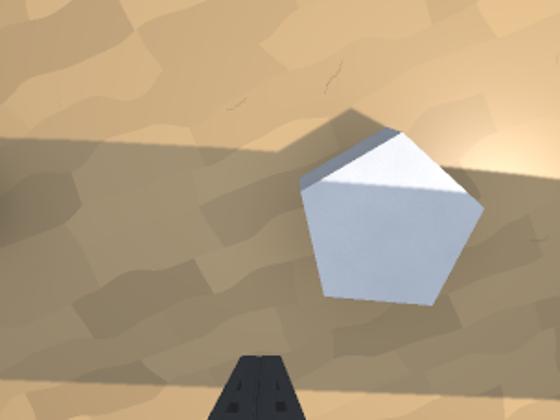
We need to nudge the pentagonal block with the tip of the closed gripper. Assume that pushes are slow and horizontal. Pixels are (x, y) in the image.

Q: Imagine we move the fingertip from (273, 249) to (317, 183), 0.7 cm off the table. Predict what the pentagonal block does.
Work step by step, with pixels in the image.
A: In the image, it goes mostly up.
The center of mass is at (381, 218). Projected to the push's height, it's at (377, 213).
The push's line passes left of the center of mass.
Pushing up, left of the center of mass, turns it clockwise.
Answer: It slides, and turns clockwise by about 15° (seen from above).
